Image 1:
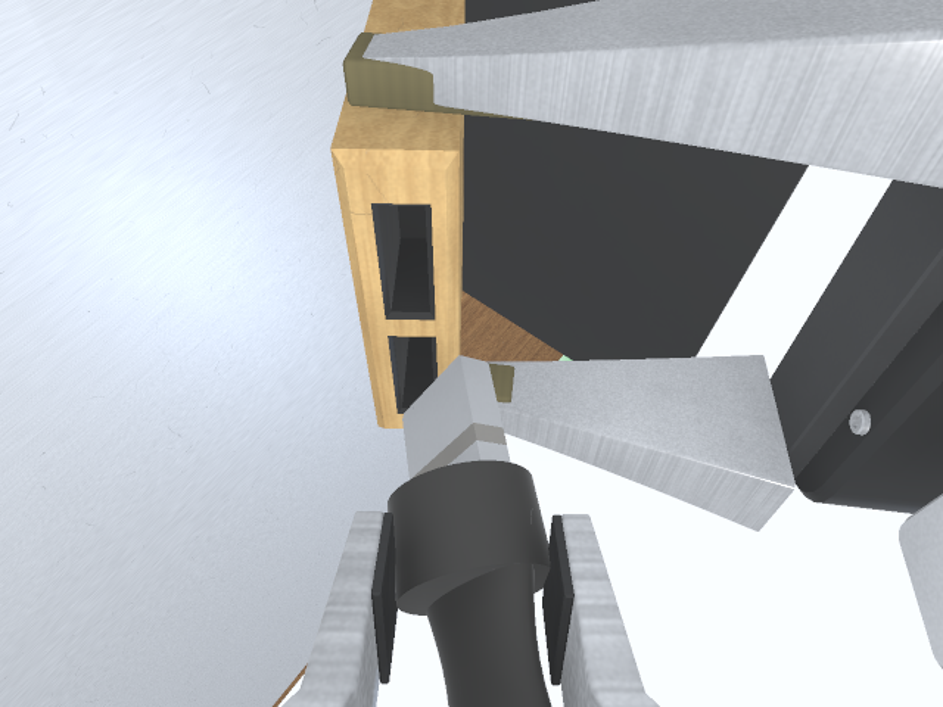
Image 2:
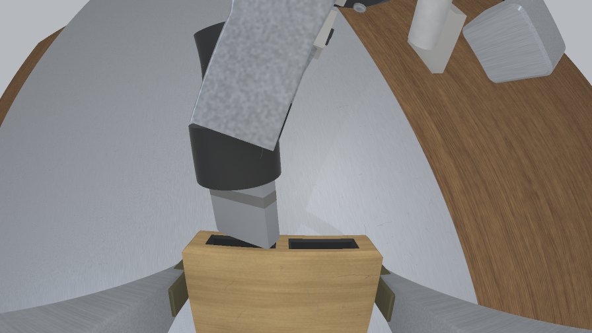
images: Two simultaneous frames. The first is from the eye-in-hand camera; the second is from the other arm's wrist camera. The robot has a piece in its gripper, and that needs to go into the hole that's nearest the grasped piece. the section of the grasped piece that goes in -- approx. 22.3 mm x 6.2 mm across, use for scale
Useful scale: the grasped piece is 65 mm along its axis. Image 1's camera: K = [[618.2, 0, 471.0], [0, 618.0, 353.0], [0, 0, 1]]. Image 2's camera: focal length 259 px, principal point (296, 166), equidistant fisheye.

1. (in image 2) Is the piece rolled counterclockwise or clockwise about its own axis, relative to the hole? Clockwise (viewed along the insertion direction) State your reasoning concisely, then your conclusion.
Across its tip, its midline runs from (224, 228) to (273, 244)
Matched to the hole, that would run from (217, 236) to (278, 234)
So it's rolled about 32° clockwise
Final answer: Clockwise

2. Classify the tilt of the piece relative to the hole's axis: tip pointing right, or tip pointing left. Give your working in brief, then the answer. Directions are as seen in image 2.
Tip at (247, 236)
30 mm back along its center line: (235, 148)
If it were straight, that would be at (247, 145)
The difference has a component of 11.6 px left
At about 3.29 px/mm, that's 11.6 / 3.29 = 3.5 mm
Its back end leans asin(3.5 / 30) = 7° that way, so its tip points right
Final answer: Right

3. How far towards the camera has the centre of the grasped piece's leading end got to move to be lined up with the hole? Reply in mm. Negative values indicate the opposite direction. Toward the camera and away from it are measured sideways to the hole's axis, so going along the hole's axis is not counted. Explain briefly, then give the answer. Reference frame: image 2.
Image 2: tip at (247, 236), hole at (241, 241)
Image 1: tip at (442, 388), hole at (415, 378)
Let g be the gap along the axis, d the offset away from image 2's camera, and s the offset to the right in image 2
s ≈ 2.1 mm
In image 2 it looks 1.8 mm out along the axis: 0.91 g + 0.42 d = 1.8
In image 1 it looks 5.4 mm across the axis (right is positive): -0.97 d - 0.26 s = 5.4
Solving: g = 4.8 mm, d = -6.1 mm
Final answer: -6.1

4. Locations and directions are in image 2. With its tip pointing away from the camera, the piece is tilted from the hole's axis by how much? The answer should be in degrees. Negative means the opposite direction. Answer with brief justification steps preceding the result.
If it were straight, the piece would be seen about 67° from end-on
It's seen about 58° from end-on
Its back end leans 67 - 58 = 9° closer to the camera, so its tip points farther from the camera
Final answer: 9

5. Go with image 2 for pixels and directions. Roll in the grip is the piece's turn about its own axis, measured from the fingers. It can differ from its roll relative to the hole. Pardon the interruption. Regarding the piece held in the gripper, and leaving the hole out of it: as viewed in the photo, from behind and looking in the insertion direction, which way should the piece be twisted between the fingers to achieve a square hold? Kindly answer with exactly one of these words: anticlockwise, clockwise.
anticlockwise
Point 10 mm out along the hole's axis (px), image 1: (411, 419)
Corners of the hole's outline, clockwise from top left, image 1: (393, 339), (431, 340), (434, 411), (401, 411)
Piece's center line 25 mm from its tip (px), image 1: (463, 511)
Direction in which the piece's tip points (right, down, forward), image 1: [-0.17, -0.80, 0.57]
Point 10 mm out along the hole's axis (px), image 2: (240, 215)
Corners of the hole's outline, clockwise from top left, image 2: (213, 235), (273, 239), (272, 247), (208, 243)
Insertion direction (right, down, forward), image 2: [-0.04, 0.99, 0.14]
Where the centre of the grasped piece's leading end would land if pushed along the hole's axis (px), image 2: (247, 248)
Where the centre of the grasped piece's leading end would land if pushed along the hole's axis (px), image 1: (443, 369)

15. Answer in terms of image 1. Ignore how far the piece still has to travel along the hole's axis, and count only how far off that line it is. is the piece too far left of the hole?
no

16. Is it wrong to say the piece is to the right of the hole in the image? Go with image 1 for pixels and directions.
No
